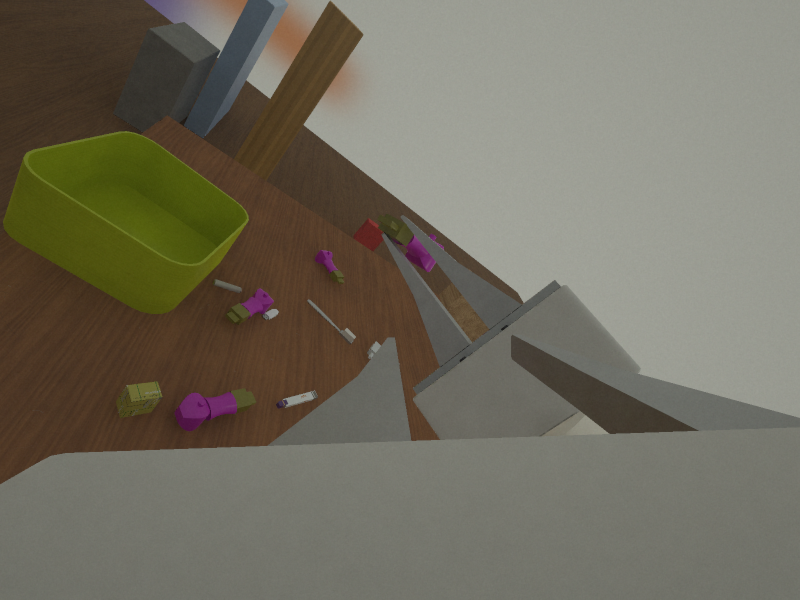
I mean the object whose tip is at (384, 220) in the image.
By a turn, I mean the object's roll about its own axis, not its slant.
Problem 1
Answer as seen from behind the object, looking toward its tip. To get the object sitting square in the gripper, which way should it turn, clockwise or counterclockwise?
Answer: counterclockwise
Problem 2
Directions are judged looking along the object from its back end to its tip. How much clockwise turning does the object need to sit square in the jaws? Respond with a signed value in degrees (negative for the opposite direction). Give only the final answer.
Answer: -20
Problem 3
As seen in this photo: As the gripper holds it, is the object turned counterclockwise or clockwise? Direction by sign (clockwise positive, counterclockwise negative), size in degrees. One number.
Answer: -20
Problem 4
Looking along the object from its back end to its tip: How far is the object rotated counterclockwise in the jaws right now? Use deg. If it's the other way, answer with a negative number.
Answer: -20
